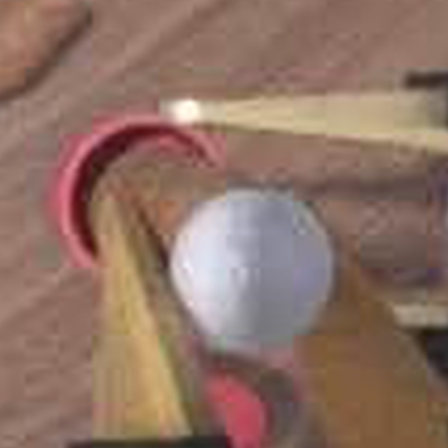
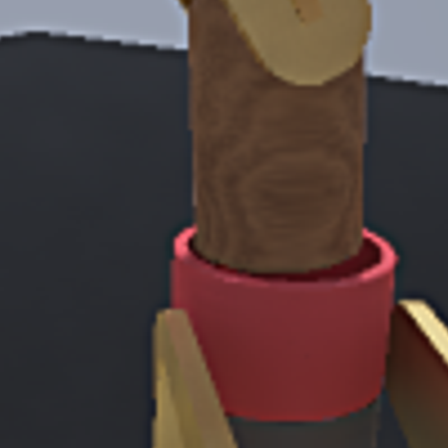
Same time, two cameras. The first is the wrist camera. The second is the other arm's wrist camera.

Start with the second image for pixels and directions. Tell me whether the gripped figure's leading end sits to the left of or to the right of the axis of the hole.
left
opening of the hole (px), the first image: (147, 202)
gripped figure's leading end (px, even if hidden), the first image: (155, 211)
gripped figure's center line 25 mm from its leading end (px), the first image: (189, 232)
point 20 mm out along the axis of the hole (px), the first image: (171, 209)
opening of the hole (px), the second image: (285, 247)
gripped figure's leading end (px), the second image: (278, 243)
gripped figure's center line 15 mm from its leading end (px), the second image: (278, 145)
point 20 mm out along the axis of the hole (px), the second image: (293, 115)
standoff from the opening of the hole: 1 mm
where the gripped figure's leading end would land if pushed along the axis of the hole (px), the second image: (278, 250)
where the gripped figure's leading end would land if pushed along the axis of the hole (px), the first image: (154, 210)

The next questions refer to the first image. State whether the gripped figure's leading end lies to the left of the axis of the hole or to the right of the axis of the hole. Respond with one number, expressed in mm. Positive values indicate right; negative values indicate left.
1

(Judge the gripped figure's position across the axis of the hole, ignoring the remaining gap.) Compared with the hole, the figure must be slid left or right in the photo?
Left
